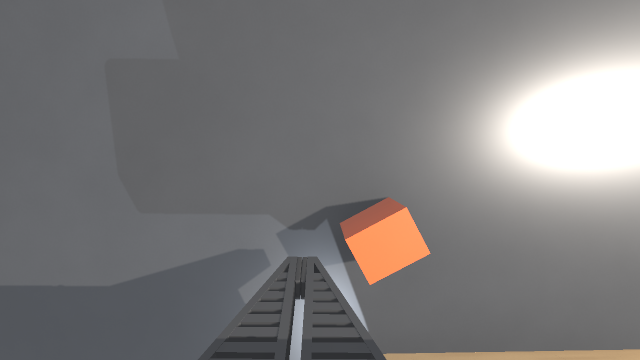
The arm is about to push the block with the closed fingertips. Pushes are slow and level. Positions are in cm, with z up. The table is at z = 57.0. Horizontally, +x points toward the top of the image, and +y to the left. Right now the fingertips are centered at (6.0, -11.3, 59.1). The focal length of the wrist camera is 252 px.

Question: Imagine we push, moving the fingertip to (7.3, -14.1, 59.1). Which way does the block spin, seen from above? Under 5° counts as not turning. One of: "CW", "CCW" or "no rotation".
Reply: CW

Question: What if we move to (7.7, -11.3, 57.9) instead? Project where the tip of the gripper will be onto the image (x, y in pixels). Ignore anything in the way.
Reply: (302, 222)

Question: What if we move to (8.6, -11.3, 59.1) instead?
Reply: (302, 207)

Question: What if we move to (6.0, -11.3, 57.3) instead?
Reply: (304, 250)

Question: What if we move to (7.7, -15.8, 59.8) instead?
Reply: (409, 232)
